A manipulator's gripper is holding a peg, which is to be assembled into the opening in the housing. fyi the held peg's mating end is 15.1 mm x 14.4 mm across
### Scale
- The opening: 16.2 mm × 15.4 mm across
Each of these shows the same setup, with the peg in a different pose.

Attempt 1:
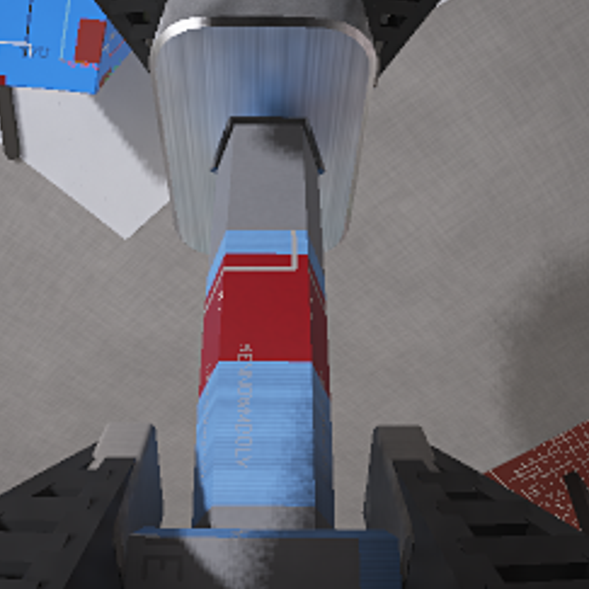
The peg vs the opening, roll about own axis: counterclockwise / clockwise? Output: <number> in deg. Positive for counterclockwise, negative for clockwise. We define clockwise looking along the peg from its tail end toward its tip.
0.0

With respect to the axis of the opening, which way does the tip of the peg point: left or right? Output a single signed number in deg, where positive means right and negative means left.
0.0

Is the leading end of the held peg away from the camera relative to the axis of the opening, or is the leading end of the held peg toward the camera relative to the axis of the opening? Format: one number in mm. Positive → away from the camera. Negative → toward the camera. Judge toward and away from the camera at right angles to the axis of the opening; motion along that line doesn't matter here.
-0.3

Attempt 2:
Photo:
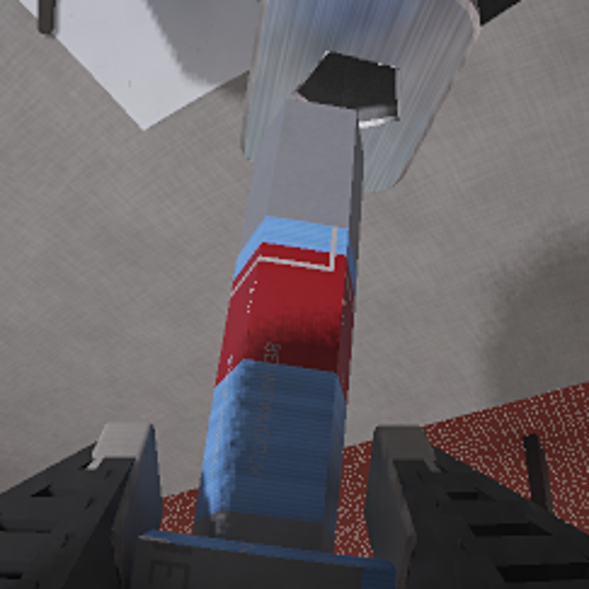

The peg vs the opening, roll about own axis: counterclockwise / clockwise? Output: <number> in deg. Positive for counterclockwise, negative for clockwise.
3.1

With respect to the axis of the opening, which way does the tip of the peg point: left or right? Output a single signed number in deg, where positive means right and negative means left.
-1.0

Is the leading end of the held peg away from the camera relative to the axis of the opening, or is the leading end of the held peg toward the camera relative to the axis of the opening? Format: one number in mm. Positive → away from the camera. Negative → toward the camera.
-0.8

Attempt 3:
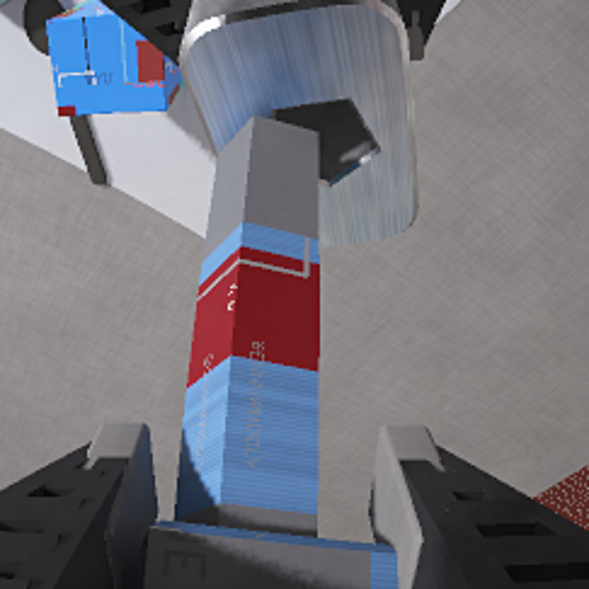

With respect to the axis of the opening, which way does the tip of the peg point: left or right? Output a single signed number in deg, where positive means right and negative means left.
2.0

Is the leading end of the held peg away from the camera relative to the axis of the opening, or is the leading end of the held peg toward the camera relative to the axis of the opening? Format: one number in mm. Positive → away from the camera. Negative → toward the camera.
1.2

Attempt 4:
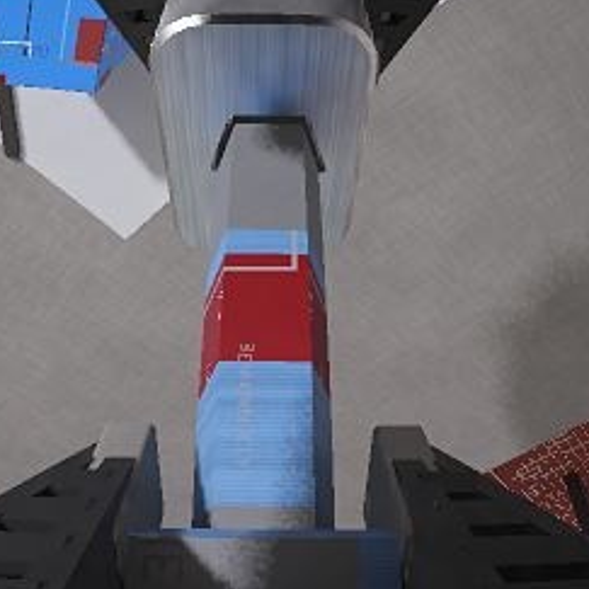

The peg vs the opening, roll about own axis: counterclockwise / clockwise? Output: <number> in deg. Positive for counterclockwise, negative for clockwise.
0.0

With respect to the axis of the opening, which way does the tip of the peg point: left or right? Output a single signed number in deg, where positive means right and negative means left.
0.0

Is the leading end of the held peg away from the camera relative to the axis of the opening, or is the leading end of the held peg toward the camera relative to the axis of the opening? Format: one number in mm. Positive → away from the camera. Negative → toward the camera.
0.0

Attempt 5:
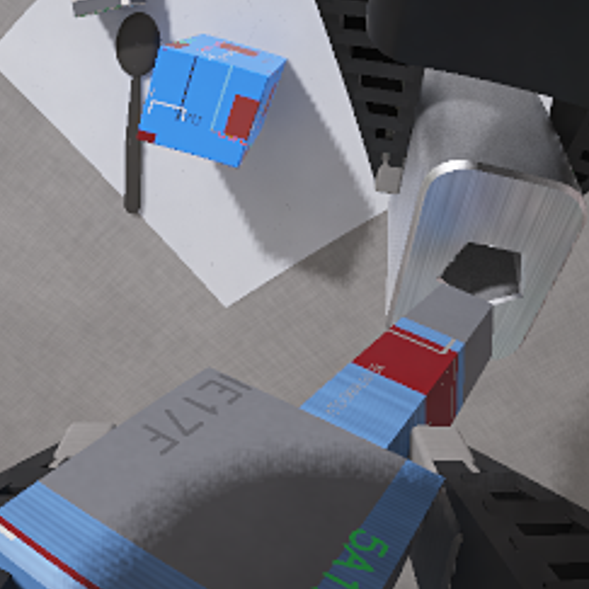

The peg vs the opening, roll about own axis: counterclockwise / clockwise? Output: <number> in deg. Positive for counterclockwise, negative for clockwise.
0.0

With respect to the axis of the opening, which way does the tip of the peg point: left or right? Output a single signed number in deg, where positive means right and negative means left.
14.0

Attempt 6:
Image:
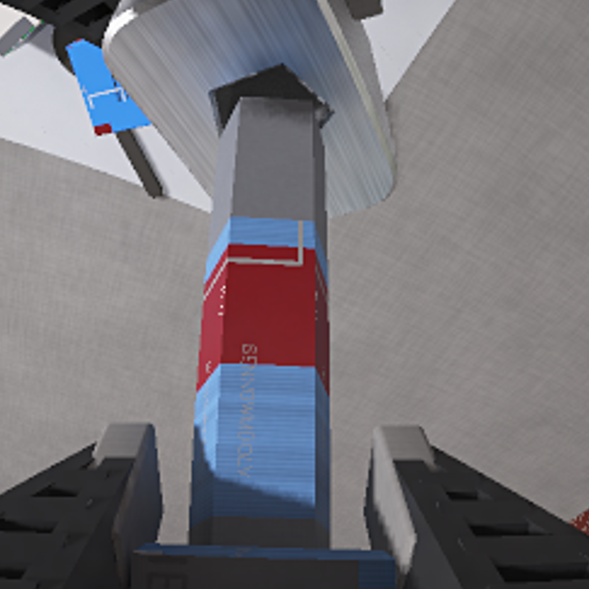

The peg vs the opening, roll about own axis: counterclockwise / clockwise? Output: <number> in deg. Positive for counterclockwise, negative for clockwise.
-28.4

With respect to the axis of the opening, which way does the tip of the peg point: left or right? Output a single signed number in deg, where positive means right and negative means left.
0.9

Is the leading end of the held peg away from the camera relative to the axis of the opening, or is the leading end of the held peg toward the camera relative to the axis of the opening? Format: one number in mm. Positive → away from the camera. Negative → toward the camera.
1.5

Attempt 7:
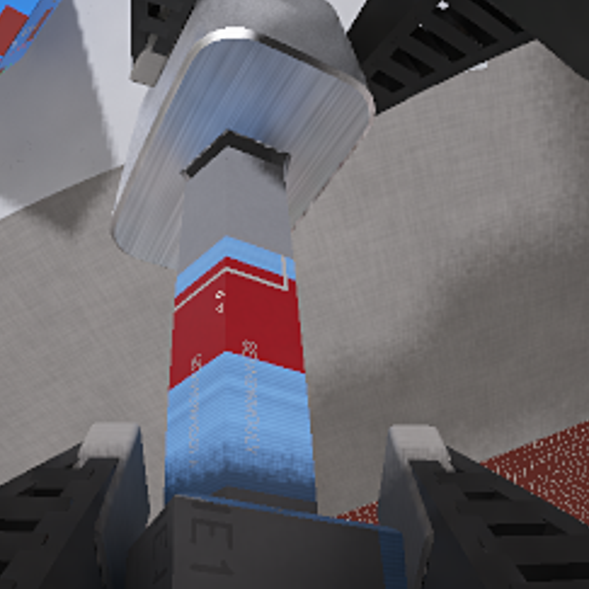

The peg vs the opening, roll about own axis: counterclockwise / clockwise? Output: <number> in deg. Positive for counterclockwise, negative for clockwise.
0.0

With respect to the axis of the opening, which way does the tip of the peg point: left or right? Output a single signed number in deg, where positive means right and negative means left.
-0.1

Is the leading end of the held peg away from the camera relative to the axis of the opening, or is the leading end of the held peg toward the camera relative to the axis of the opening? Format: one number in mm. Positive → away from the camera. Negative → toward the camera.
-0.1

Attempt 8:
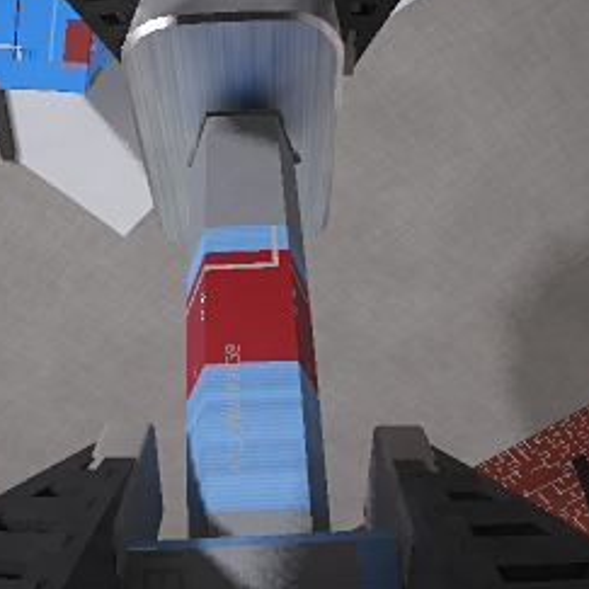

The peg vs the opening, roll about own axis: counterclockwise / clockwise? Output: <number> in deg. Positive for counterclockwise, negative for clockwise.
-1.5

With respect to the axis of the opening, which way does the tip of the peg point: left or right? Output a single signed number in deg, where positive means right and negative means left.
-2.3

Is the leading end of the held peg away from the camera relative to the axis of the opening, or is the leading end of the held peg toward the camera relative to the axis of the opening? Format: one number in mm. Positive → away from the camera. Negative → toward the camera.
-2.4
